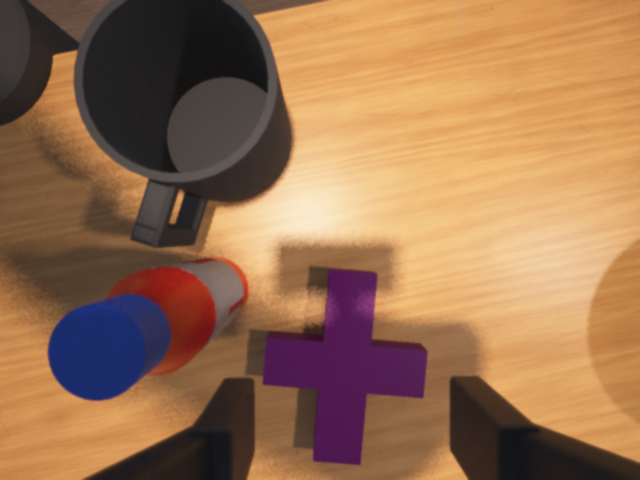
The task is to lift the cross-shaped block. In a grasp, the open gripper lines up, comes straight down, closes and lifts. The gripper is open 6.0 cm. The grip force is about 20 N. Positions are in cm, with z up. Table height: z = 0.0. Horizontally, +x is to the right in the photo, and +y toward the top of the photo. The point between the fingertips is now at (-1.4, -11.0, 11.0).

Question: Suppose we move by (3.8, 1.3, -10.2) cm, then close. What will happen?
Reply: A finger hits the cross-shaped block on the way in.
